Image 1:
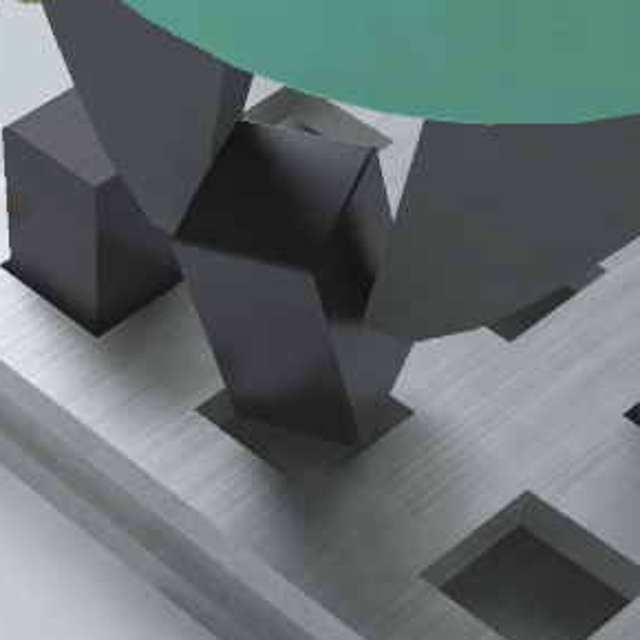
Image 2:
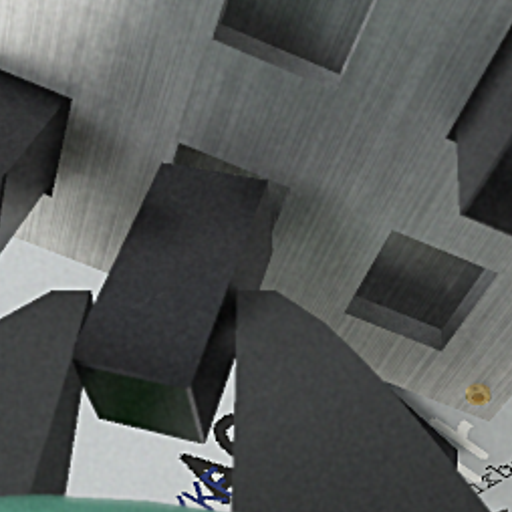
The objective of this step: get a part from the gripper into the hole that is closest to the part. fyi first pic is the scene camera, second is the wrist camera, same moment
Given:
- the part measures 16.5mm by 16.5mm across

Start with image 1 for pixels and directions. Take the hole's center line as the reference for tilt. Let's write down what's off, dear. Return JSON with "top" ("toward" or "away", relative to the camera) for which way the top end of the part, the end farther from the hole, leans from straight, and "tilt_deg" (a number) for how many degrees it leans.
{"top": "toward", "tilt_deg": 14}
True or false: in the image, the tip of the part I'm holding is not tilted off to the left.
True
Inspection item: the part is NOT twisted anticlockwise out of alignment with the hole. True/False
False
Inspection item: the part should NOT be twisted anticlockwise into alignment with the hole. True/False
True
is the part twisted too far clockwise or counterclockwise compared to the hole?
counterclockwise
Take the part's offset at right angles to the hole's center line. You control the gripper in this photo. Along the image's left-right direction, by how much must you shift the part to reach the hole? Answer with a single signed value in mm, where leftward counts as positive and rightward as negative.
+2.3 mm
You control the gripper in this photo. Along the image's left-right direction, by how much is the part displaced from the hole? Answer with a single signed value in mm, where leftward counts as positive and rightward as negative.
-2.3 mm
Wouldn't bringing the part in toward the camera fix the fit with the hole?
Yes
